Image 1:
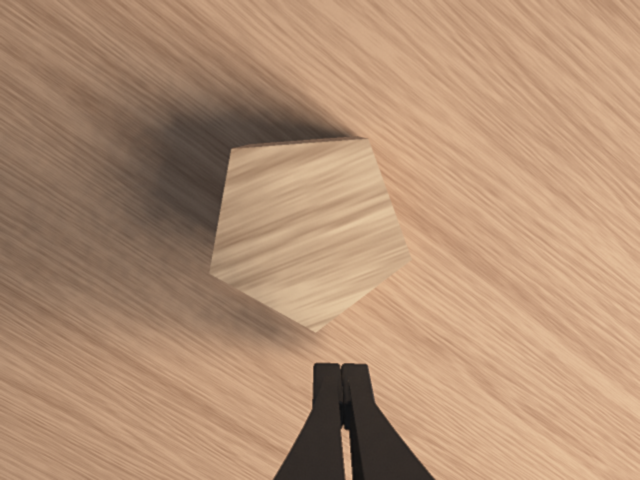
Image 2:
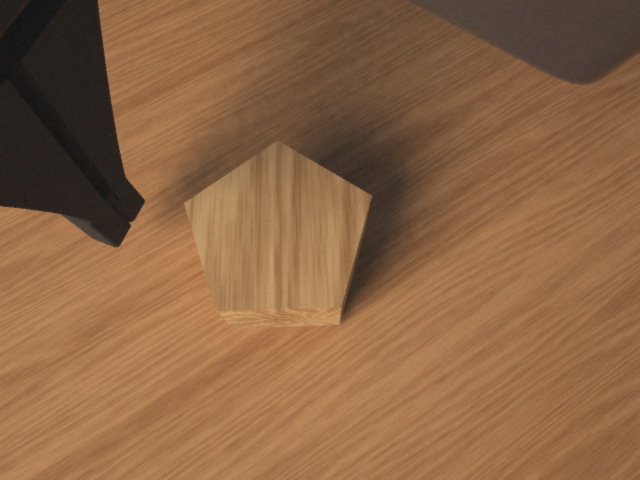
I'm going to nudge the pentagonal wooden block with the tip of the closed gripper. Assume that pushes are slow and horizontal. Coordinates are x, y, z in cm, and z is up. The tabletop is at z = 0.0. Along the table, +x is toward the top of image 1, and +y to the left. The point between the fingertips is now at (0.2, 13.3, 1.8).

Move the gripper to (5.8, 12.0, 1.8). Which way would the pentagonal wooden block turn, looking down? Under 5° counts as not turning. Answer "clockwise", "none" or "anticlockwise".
anticlockwise

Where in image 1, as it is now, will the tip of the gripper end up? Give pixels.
(379, 240)

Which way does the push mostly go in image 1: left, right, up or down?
up

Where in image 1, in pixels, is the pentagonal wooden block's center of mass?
(308, 222)

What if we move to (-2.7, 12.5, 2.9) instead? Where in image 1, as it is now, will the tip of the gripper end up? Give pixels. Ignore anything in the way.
(360, 459)
